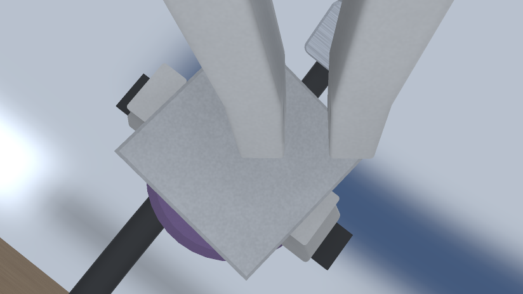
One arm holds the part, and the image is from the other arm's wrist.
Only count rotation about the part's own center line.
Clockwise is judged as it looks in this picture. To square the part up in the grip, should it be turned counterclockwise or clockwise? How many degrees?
7° counterclockwise
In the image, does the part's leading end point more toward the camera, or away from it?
Toward
